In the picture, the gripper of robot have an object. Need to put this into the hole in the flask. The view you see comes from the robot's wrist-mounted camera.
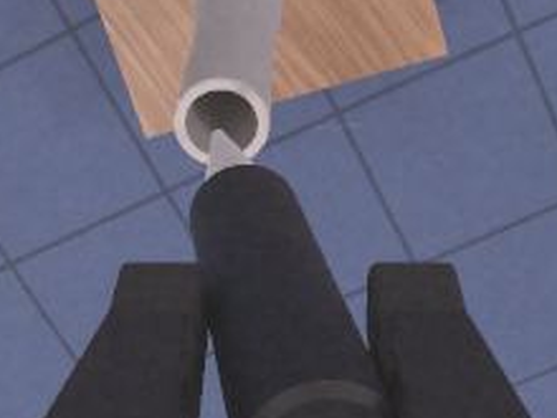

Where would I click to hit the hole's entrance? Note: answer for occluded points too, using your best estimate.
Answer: (221, 123)
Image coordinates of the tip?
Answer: (218, 135)
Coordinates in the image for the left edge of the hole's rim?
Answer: (185, 118)
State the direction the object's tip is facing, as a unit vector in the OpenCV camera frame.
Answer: [-0.15, -0.34, 0.93]
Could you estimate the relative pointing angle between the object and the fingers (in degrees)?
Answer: 10.4 degrees
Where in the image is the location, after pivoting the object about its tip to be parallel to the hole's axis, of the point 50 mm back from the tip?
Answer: (191, 318)
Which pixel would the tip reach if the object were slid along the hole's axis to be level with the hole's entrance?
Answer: (220, 118)
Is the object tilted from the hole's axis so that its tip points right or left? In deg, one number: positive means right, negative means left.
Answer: -7.6
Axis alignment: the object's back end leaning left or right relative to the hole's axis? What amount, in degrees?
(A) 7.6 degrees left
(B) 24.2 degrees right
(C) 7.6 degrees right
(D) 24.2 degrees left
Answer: C
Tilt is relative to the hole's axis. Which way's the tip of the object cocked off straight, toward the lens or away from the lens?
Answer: Away
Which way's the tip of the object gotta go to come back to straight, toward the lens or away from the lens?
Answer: Toward
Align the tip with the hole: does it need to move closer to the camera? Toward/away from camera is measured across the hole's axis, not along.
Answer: No
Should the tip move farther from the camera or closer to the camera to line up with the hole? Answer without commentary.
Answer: Farther
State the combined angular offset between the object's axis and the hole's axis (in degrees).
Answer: 10.4 degrees
